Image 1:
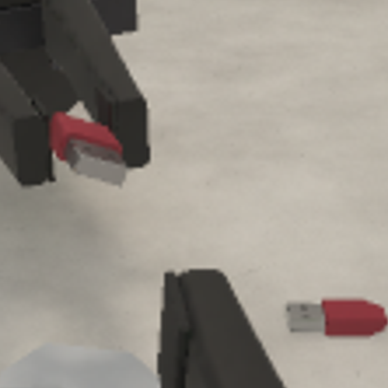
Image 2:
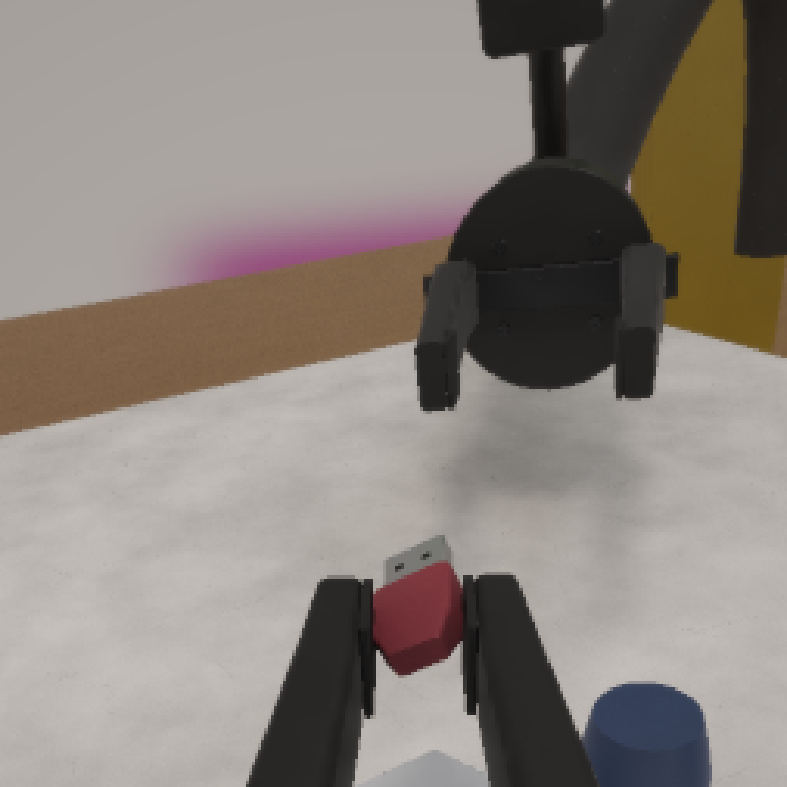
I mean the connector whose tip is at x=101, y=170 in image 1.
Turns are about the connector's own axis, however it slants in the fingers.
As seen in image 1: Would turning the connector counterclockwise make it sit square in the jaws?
yes
